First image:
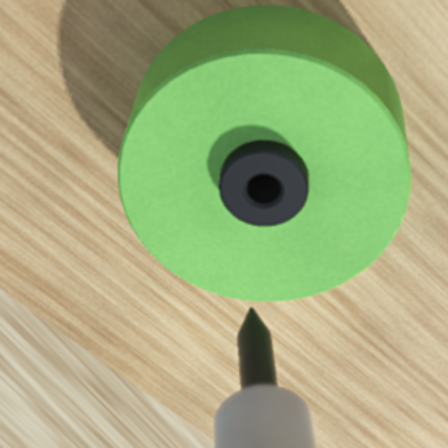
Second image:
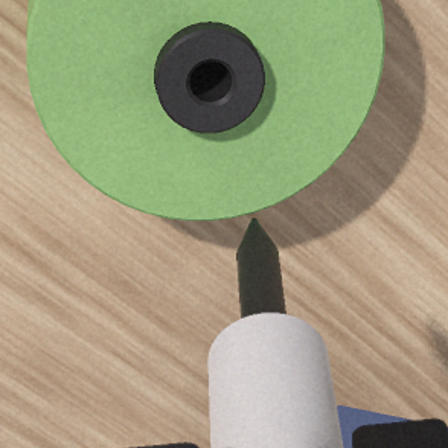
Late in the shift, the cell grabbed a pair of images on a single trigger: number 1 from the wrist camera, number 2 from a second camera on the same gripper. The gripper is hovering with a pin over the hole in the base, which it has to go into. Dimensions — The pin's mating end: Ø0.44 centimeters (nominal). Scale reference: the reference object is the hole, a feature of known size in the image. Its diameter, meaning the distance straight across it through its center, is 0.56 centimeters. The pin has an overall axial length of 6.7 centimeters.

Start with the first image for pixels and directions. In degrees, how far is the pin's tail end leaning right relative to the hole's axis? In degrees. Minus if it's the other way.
5.8

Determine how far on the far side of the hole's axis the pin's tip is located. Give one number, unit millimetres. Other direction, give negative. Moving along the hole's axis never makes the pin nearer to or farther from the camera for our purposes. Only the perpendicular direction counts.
-3.5

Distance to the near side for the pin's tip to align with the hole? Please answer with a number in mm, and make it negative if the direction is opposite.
-3.5

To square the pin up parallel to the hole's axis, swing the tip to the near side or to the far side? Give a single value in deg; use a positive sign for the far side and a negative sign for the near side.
-7.0

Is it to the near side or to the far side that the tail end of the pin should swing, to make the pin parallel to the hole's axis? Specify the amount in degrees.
Far side, 7.0 deg

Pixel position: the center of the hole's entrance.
(263, 190)

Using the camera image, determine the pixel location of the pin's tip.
(251, 309)

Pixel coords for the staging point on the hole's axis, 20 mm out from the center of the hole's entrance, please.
(257, 266)

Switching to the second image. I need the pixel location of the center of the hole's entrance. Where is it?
(211, 83)

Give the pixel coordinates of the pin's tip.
(254, 220)

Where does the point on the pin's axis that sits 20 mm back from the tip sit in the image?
(265, 338)

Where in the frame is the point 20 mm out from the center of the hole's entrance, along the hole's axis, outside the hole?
(233, 141)

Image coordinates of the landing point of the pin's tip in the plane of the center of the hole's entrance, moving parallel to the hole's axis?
(212, 108)

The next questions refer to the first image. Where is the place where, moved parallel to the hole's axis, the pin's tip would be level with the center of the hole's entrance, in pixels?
(263, 172)
